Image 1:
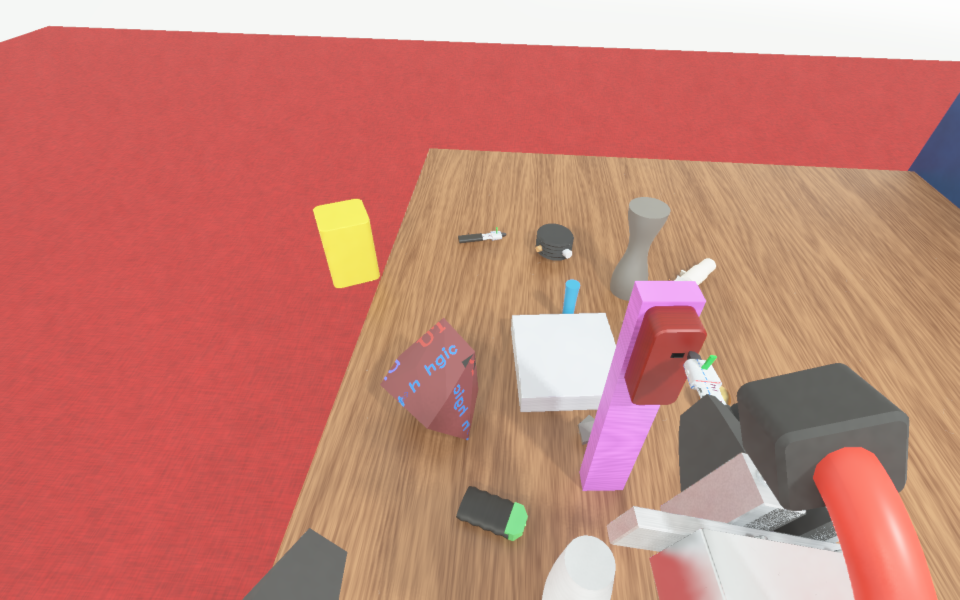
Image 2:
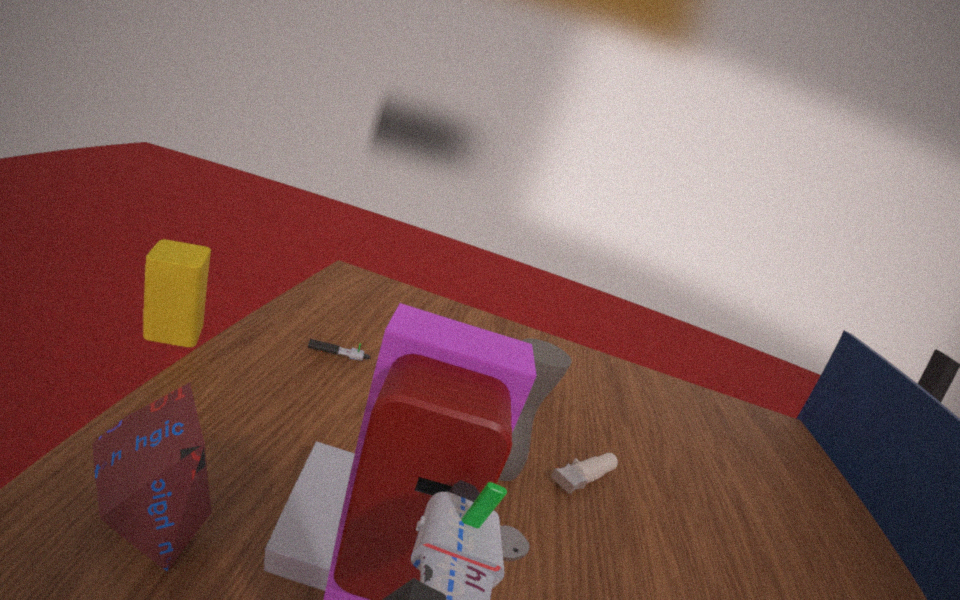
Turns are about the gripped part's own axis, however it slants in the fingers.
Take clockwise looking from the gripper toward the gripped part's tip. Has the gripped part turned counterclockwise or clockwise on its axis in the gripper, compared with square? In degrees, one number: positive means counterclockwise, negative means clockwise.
+13
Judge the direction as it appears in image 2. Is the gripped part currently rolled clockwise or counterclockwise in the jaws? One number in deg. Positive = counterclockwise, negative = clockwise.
+13
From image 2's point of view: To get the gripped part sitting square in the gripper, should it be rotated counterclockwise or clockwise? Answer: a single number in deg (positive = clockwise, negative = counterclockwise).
+13
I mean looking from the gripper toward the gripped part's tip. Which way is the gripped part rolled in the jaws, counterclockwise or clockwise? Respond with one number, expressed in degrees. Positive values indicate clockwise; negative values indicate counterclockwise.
-13
